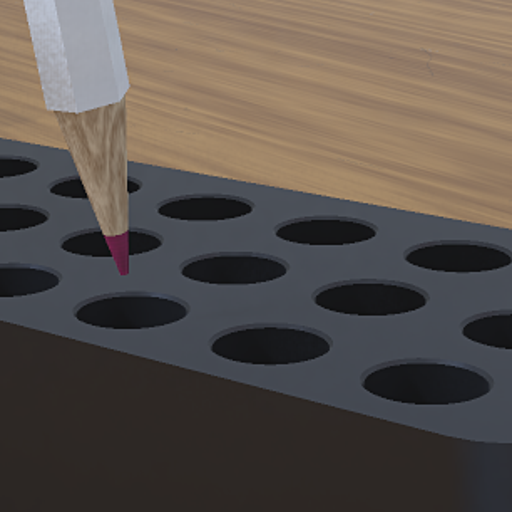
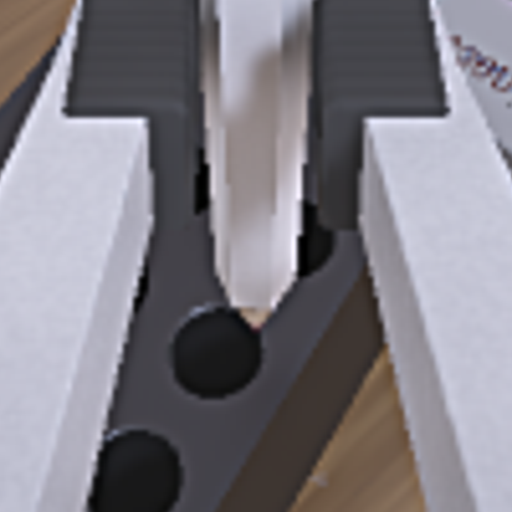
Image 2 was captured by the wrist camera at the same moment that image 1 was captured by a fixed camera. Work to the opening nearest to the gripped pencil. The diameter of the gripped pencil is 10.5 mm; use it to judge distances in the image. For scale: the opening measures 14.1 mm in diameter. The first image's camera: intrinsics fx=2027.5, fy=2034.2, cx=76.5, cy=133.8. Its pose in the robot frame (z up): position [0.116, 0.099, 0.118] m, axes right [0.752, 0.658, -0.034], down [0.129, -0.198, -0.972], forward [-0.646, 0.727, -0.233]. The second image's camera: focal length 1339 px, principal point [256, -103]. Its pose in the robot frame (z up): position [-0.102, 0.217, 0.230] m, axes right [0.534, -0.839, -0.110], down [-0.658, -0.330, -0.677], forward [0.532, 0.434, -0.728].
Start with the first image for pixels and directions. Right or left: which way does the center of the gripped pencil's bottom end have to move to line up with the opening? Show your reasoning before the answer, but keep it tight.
Bottom at [124, 273], opening at [131, 309]
Gap along the axis ≈ 6.9 mm
Pushed straight in, it lands at [126, 327]
Its miss has a component of 5.8 px left
Scale that way ≈ 7.96 px/mm
Offset = 5.8 / 7.96 = 0.7 mm
So: Right

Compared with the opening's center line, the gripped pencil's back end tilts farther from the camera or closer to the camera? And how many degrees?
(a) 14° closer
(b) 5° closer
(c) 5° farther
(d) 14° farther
b

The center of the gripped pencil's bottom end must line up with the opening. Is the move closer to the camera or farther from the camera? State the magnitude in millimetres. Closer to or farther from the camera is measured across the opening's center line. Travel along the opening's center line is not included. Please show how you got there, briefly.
The first image: bottom at [124, 273], opening at [131, 309]
The second image: bottom at [255, 326], opening at [215, 350]
Let g be the gap along the axis, d the offset away from the first image's camera, and s the offset to the right in the first image
s ≈ -0.7 mm
In the first image it looks 4.4 mm out along the axis: 0.95 g + 0.32 d = 4.4
In the second image it looks 6.6 mm across the axis (right is positive): -0.99 d + 0.17 s = 6.6
Solving: g = 6.9 mm, d = -6.8 mm
So: 6.8 mm farther

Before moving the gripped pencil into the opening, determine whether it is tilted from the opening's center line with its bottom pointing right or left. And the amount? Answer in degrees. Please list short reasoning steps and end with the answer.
Bottom at [124, 273]
30 mm back along its center line: [77, 42]
If it were straight, that would be at [117, 33]
The difference has a component of 40.2 px left
At about 8.39 px/mm, that's 40.2 / 8.39 = 4.8 mm
Its back end leans asin(4.8 / 30) = 9° that way, so its bottom points right
So: 9° right
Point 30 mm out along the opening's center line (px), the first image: [124, 78]
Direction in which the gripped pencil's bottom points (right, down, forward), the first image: [0.19, 0.93, 0.31]
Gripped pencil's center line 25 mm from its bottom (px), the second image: [255, 269]
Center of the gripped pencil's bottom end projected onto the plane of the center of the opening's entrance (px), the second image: [260, 347]

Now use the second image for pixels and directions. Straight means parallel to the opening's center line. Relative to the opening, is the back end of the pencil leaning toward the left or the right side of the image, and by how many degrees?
Toward the right side, 4 degrees

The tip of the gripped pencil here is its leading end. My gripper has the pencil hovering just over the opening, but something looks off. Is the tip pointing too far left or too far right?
Too far left.
